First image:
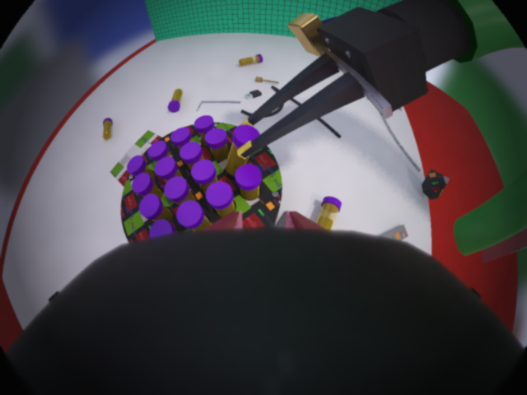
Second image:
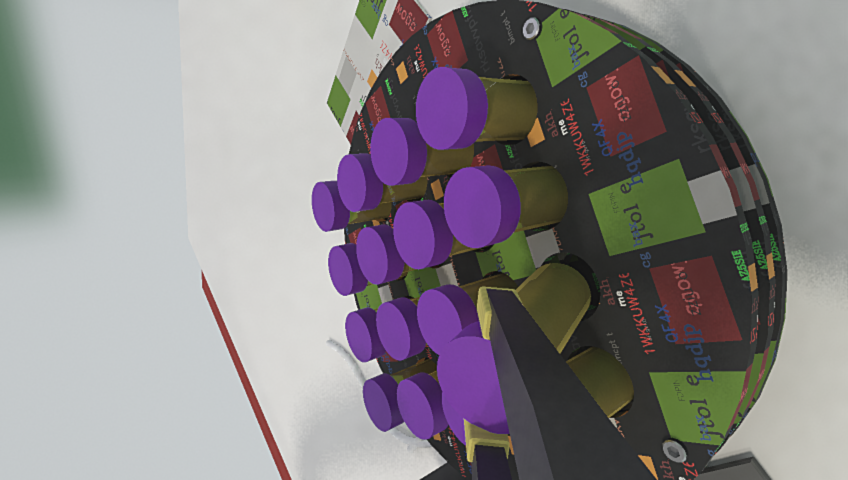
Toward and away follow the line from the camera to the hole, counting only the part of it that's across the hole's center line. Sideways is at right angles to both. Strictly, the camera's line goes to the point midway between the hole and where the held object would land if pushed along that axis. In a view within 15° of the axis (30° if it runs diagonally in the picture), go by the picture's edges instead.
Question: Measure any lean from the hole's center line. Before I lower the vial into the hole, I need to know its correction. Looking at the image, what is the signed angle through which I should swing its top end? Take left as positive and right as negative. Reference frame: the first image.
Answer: 18.1°

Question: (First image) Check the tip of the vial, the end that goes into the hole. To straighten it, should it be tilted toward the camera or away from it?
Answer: Toward the camera

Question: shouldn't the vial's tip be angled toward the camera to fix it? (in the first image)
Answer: yes

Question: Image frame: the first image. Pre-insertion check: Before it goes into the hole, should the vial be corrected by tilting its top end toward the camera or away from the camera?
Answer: Its top end should be tilted 5.1° away from the camera.
